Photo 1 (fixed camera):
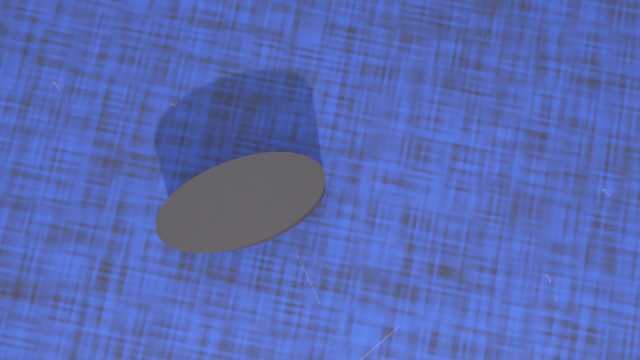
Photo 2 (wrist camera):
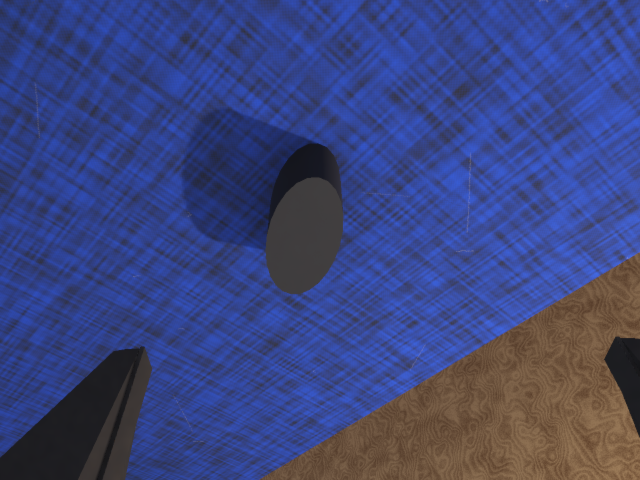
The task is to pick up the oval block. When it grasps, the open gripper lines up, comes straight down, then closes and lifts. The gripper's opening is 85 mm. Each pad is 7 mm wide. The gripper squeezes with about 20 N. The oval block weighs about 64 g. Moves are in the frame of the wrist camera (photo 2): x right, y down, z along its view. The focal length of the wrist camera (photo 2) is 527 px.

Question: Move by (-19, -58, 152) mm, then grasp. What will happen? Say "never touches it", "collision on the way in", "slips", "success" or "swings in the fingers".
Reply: slips

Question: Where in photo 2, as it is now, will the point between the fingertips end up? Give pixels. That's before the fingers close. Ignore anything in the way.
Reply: (302, 162)

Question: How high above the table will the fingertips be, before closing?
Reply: 21 mm
